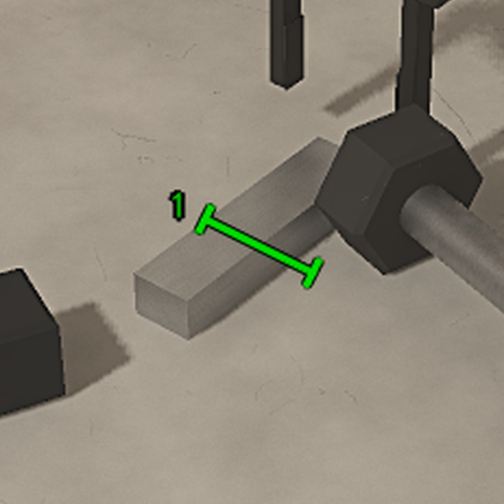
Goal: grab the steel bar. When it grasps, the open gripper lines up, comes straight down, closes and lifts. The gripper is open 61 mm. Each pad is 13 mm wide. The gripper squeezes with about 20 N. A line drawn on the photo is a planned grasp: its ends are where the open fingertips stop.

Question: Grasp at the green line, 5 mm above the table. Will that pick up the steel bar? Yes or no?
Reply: Yes
